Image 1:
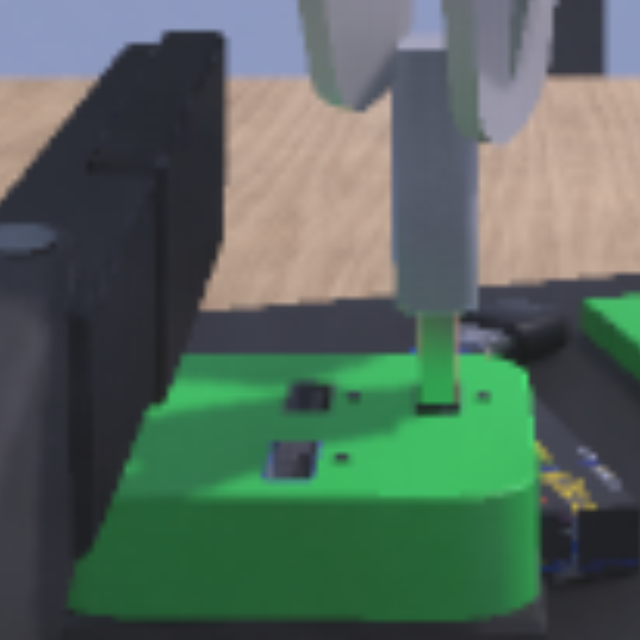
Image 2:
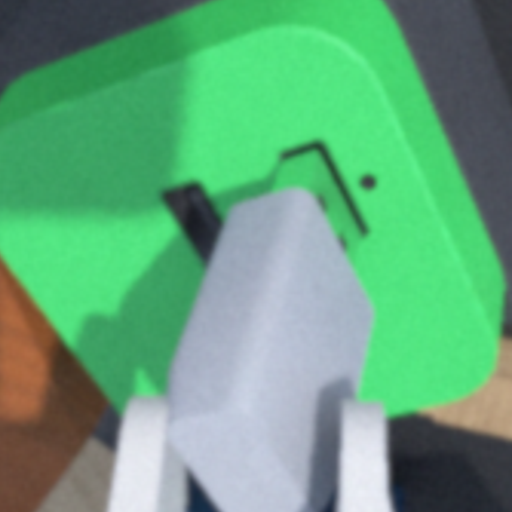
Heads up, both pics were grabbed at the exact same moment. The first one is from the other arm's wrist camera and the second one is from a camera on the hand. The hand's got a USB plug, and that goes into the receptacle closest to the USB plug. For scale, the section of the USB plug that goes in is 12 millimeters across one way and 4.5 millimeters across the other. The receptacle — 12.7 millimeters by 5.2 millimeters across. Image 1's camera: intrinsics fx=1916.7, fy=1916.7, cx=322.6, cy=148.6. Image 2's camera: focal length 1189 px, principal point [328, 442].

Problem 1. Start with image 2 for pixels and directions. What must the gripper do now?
It's lined up and straight, so push it straight in.

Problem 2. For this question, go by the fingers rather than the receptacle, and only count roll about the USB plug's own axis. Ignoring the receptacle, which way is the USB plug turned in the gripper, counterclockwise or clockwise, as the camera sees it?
It's turned counterclockwise in the gripper.

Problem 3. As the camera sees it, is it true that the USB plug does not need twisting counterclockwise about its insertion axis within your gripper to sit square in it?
Yes

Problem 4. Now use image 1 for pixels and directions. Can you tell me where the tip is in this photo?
[438, 390]

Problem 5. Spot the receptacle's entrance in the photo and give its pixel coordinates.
[438, 397]

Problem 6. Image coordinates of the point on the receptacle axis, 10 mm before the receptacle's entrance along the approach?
[437, 317]

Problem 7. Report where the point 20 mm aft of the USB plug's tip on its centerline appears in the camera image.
[436, 229]

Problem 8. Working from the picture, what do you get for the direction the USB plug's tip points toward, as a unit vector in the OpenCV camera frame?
[0.02, 0.98, 0.17]

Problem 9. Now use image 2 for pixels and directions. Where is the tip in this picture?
[322, 198]

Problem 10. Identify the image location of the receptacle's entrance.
[324, 194]

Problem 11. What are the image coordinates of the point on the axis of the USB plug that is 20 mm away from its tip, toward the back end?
[289, 312]

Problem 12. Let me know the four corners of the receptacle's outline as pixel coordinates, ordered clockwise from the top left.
[279, 154], [321, 140], [368, 233], [327, 244]

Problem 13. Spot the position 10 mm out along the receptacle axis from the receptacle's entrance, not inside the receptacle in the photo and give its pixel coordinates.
[309, 248]

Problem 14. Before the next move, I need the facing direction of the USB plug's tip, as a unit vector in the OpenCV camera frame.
[0.16, -0.71, 0.68]

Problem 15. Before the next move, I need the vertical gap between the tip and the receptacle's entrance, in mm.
0.9

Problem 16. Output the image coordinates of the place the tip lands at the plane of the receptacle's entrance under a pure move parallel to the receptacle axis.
[324, 194]

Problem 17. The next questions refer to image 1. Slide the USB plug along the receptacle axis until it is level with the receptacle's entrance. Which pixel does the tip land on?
[438, 397]
